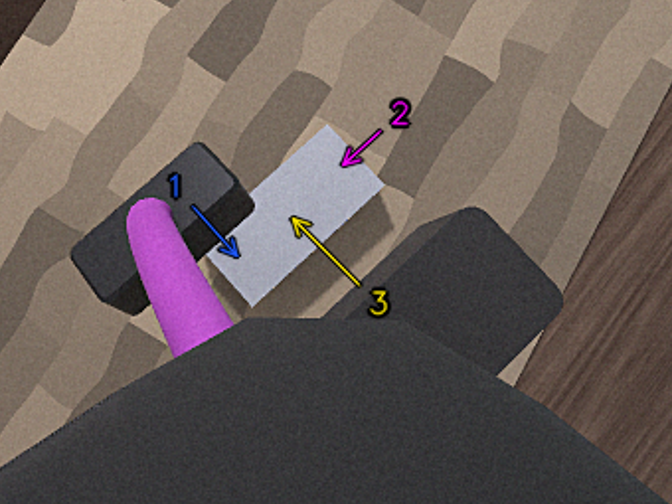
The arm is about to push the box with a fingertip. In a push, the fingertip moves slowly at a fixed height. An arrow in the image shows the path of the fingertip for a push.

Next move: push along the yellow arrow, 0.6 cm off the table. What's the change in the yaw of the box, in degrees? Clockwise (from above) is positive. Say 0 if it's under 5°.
0
